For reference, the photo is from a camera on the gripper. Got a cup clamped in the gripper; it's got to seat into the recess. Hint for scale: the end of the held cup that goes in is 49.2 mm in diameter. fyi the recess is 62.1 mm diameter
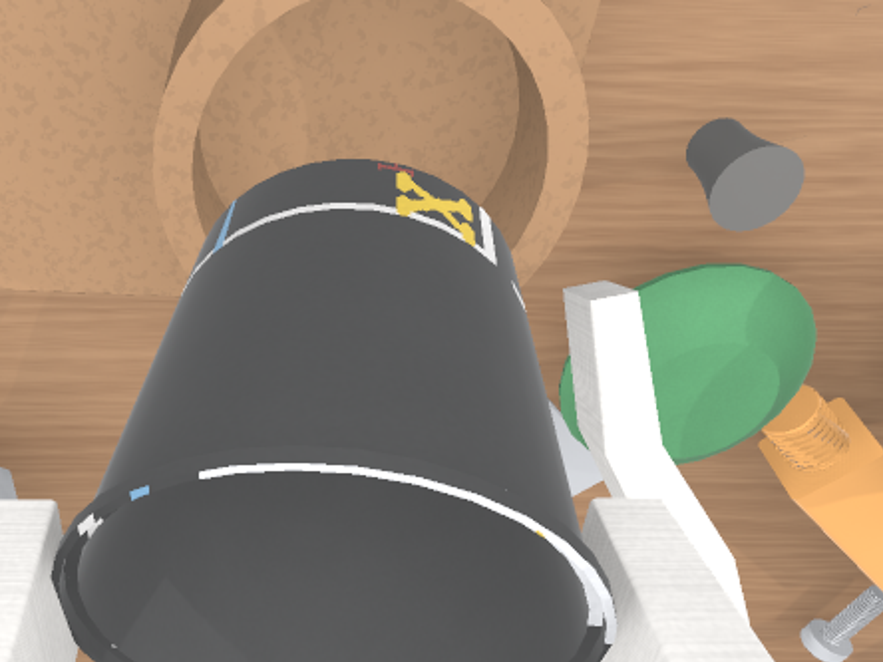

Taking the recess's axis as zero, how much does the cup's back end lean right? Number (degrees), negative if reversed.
-9
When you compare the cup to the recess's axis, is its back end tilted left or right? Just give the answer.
Left
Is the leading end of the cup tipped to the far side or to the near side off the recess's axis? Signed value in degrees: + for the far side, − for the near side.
-6
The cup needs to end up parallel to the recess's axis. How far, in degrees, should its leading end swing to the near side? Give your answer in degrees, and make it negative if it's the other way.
-6
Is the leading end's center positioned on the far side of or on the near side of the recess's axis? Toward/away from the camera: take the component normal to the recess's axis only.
Far side
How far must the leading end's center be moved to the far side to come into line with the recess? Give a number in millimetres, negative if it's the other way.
-4.5
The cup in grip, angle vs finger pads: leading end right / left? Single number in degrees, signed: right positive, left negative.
7
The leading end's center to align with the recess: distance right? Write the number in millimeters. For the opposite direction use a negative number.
5.9
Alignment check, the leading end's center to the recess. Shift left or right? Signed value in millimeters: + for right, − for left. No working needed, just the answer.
5.9
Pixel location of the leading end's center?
(352, 303)
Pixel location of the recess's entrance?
(368, 181)
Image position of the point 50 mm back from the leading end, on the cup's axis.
(329, 577)
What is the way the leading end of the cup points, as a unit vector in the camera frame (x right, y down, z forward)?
[0.11, -0.78, 0.62]
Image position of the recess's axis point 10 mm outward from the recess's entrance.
(374, 207)
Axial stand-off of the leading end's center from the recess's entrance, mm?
30.5 mm
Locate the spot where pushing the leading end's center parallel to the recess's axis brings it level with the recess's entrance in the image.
(339, 212)
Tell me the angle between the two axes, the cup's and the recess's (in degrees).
11°
